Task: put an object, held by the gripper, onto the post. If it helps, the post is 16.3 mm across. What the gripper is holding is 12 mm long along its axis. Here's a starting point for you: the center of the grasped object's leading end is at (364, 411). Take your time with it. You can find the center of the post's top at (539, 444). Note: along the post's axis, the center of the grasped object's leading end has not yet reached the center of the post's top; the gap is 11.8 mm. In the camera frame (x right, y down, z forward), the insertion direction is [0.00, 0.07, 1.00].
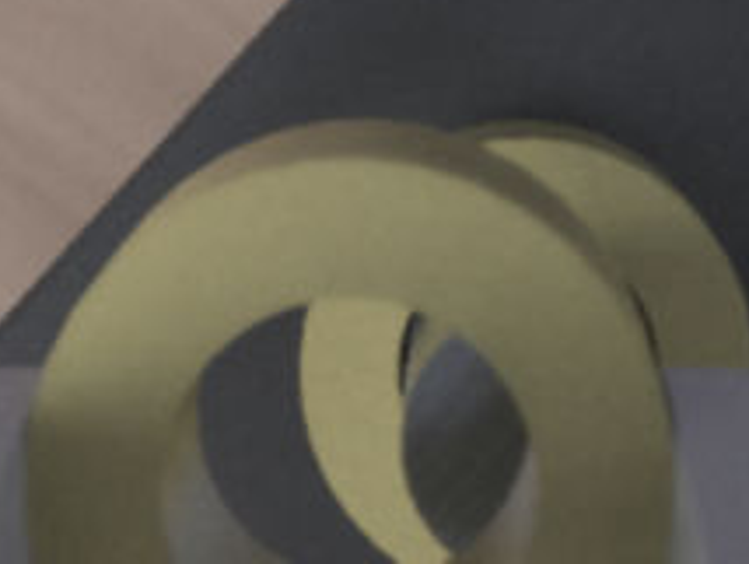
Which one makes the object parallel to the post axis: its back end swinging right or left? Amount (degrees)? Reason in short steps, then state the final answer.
Leading end at (364, 411)
10 mm back along its center line: (351, 473)
If it were straight, that would be at (354, 463)
The difference has a component of 3.1 px left
At about 20.74 px/mm, that's 3.1 / 20.74 = 0.1 mm
Its back end leans asin(0.1 / 10) = 1° that way, so its leading end points right
Final answer: right, 1°
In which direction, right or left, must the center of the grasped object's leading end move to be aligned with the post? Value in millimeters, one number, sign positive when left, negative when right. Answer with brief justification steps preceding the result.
Leading end at (364, 411), post at (539, 444)
Gap along the axis ≈ 11.8 mm
Pushed straight on, it lands at (373, 361)
Its miss has a component of 165.6 px left
Scale that way ≈ 17.05 px/mm
Offset = 165.6 / 17.05 = 9.7 mm
Final answer: -9.7
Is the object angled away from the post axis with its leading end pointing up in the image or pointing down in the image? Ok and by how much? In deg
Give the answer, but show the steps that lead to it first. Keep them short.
Leading end at (364, 411)
10 mm back along its center line: (351, 473)
If it were straight, that would be at (354, 463)
The difference has a component of 10.7 px down in the image
At about 21.25 px/mm, that's 10.7 / 21.25 = 0.5 mm
Its back end leans asin(0.5 / 10) = 3° that way, so its leading end points up in the image
Final answer: up, 3°
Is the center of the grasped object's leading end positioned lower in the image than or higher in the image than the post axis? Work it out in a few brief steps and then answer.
Leading end at (364, 411), post at (539, 444)
Gap along the axis ≈ 11.8 mm
Pushed straight on, it lands at (373, 361)
Its miss has a component of 83.1 px up in the image
Scale that way ≈ 17.43 px/mm
Offset = 83.1 / 17.43 = 4.8 mm
Final answer: higher
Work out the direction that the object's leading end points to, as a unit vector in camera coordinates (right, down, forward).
[0.01, 0.02, 1.00]
